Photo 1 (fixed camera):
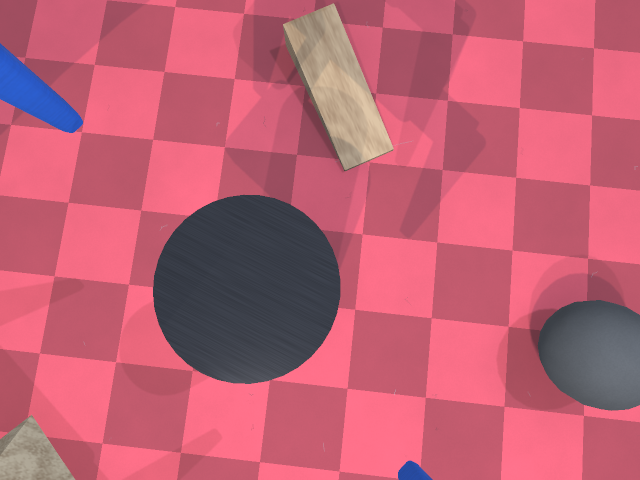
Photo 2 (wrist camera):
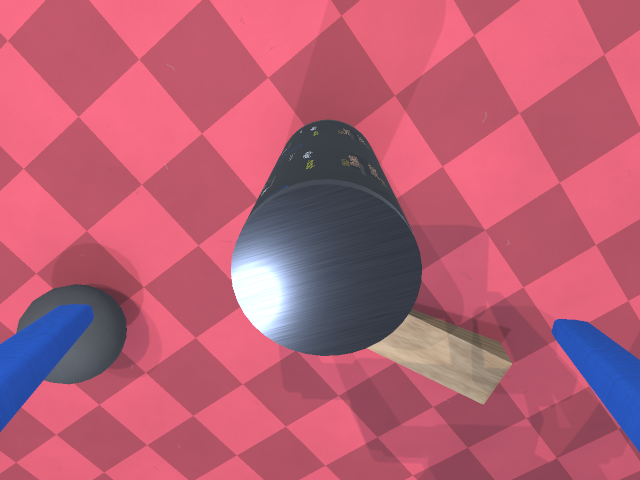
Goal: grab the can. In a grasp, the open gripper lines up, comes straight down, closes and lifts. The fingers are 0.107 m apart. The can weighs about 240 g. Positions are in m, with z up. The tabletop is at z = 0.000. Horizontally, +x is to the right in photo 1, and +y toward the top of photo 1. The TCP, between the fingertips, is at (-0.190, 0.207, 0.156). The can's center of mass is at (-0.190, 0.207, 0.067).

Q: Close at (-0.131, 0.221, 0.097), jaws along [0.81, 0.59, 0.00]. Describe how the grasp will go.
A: A finger hits the can on the way in.
